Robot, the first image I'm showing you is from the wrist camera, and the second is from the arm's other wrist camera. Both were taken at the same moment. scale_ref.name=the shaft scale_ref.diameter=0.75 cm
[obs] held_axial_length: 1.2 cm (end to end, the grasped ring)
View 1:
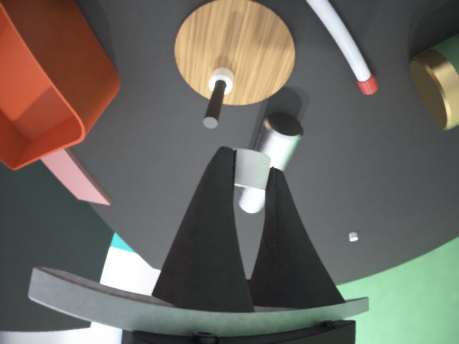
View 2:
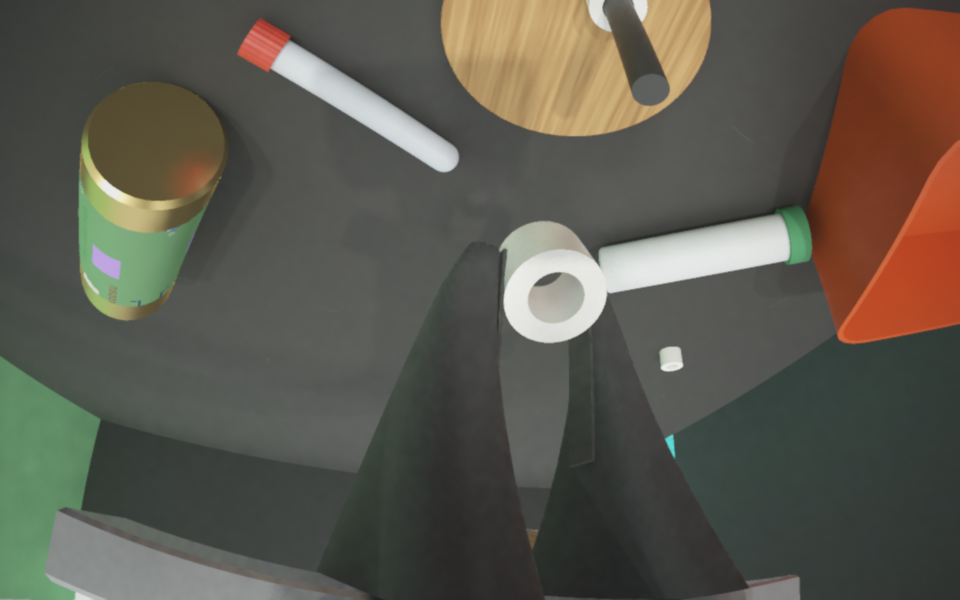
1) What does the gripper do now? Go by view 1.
Tilt the grasped ring's rear end 4° right and 32° closer to the camera, pivoting on its leading end. Move the grasped ring 19 mm left and 16 mm farther from the camera. Then slide it straight on.

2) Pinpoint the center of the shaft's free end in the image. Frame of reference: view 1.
(210, 122)

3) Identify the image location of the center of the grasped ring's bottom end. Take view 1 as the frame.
(251, 154)

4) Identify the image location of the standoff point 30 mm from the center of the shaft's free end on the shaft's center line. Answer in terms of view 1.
(198, 170)

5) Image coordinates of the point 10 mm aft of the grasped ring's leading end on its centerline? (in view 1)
(245, 182)

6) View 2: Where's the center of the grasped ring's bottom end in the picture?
(540, 263)

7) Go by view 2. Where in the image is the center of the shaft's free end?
(650, 90)

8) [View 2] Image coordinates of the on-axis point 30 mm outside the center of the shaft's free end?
(688, 209)

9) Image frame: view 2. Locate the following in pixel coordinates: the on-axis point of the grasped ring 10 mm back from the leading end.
(554, 293)

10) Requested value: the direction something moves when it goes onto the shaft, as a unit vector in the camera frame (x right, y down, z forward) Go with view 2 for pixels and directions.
[0.04, -0.86, 0.51]

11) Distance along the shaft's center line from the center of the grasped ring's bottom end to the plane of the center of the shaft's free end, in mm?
31 mm

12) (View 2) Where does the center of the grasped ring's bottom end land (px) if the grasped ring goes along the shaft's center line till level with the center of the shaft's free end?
(536, 137)

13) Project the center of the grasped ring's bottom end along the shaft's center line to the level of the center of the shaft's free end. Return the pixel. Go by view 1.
(253, 103)
